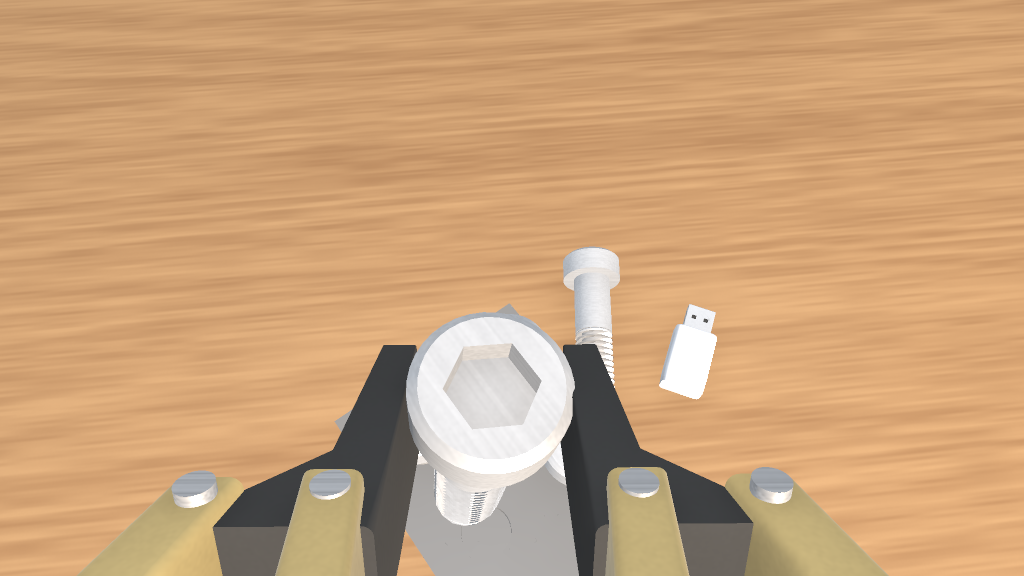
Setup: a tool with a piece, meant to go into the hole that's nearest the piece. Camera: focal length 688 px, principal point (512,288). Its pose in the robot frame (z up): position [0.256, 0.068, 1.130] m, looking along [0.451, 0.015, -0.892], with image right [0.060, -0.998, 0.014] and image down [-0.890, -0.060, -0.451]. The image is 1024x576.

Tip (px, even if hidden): (466,491)
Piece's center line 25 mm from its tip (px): (472,467)
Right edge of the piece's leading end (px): (496,492)
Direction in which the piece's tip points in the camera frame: [-0.11, 0.47, 0.88]
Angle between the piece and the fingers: 51.0°
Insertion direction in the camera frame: [-0.01, 0.45, 0.89]
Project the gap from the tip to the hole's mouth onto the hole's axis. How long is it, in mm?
Can't tell exactly when looking along the axis: about 55 to 80 mm. A look from the side would settle it.
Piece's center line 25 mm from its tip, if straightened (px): (461,469)
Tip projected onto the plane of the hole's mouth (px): (475,529)
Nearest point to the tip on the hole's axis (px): (480,494)
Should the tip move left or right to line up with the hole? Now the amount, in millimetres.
3.4 mm right
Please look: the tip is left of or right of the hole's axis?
Left
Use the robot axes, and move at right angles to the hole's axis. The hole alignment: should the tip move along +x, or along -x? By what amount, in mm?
0.3 mm -x
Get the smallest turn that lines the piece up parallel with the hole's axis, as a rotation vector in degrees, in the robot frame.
[-5, -1, 0]
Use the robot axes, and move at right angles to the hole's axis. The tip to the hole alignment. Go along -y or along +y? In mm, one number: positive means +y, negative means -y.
-3.4
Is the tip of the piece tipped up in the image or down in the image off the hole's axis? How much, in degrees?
1.2° down
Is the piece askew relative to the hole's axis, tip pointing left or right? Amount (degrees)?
5.4° left
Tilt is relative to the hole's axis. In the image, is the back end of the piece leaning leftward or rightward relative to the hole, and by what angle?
Rightward, 5.4°
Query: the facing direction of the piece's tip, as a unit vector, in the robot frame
[-0.03, 0.09, -1.00]
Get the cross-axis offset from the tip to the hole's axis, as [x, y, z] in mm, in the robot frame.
[-0.3, -3.4, 0.0]
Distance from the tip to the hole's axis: 3.4 mm
